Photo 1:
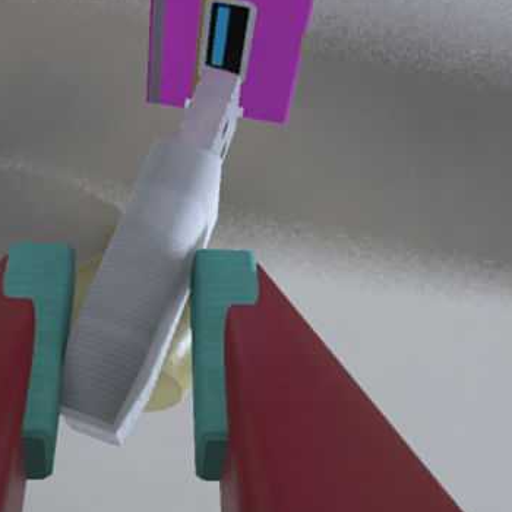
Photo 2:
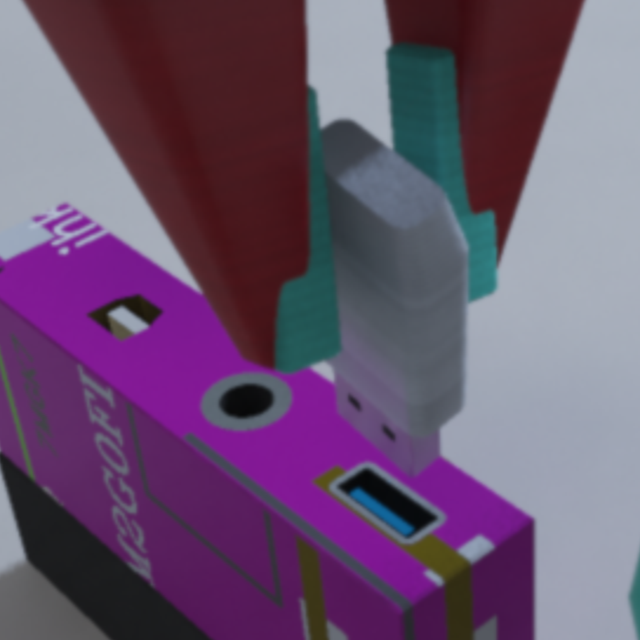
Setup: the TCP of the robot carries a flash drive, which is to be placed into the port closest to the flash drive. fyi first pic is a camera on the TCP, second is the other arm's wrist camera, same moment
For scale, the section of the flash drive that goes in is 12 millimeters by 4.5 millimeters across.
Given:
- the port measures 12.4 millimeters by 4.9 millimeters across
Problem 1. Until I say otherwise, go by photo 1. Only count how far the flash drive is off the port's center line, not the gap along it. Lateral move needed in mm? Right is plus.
-0.7 mm

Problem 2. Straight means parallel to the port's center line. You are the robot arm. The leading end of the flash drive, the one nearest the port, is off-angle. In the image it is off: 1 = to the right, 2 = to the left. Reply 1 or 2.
1

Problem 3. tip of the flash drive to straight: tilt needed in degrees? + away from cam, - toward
+14.3°

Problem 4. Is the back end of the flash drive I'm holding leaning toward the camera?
No.
